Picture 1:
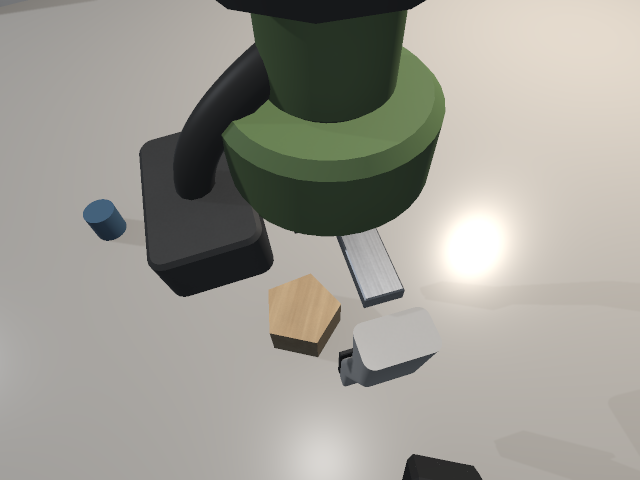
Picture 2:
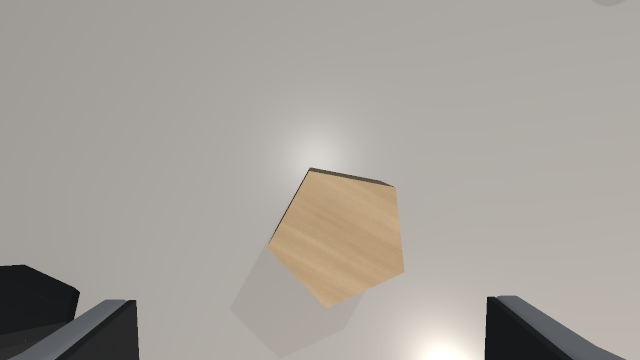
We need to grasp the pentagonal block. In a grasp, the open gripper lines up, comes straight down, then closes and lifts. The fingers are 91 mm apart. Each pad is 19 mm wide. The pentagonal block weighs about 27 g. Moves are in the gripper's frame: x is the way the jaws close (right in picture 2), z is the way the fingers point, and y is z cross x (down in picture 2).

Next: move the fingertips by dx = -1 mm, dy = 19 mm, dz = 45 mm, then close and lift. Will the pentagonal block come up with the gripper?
No

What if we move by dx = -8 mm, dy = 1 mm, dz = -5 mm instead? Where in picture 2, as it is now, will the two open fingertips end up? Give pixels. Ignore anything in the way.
(98, 347) and (464, 343)
